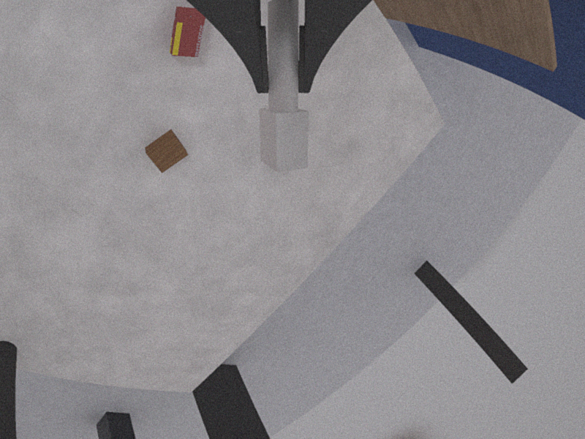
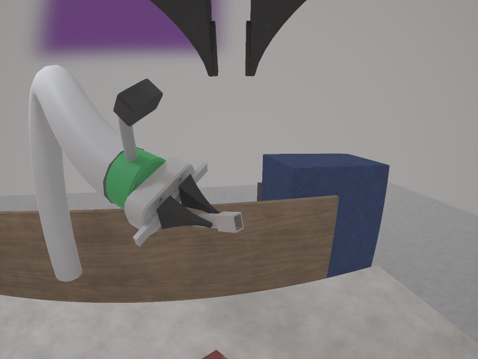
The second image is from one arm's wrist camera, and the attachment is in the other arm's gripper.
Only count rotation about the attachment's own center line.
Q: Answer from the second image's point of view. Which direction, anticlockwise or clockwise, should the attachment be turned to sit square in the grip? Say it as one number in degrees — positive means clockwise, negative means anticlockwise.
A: -27
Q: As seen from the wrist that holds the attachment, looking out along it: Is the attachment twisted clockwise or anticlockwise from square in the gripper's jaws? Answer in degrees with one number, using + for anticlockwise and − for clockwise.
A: 27
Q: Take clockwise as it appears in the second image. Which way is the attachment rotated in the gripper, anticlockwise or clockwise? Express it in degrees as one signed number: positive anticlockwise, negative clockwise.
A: -27
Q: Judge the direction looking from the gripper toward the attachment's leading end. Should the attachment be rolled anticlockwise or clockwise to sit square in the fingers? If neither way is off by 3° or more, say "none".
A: Clockwise
